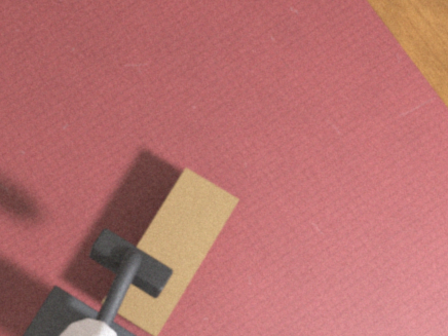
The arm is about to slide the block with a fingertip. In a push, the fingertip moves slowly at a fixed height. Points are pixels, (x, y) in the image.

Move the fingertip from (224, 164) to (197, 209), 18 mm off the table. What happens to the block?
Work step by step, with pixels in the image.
In the image, it goes mostly down.
The center of mass is at (170, 253).
The push's line passes through the center of mass.
Pushing down, through the center of mass, slides it with almost no turn.
Answer: It slides along with almost no turn.
